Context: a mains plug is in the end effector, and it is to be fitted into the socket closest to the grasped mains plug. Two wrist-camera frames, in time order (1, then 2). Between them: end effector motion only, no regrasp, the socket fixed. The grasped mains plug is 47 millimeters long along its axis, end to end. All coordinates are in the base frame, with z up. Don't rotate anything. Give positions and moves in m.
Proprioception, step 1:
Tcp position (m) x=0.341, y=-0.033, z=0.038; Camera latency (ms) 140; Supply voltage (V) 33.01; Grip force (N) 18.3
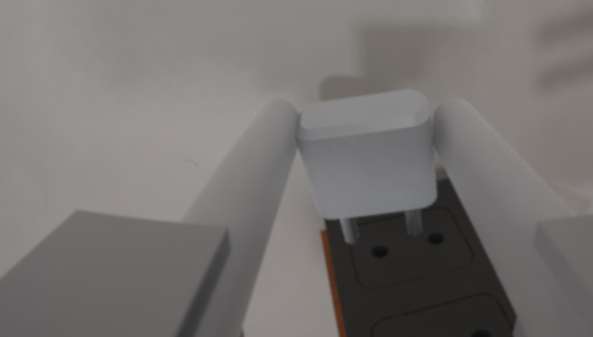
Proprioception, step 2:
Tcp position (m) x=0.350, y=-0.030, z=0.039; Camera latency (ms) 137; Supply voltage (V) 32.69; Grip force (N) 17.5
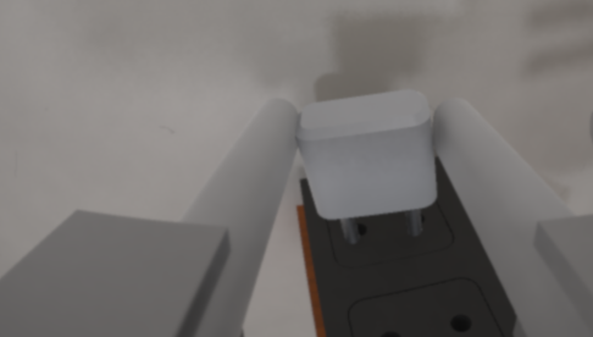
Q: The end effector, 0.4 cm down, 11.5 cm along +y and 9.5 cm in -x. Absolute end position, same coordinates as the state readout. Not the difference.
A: x=0.255, y=0.085, z=0.035
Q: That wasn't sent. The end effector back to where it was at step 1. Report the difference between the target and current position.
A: x=-0.009, y=-0.003, z=-0.001
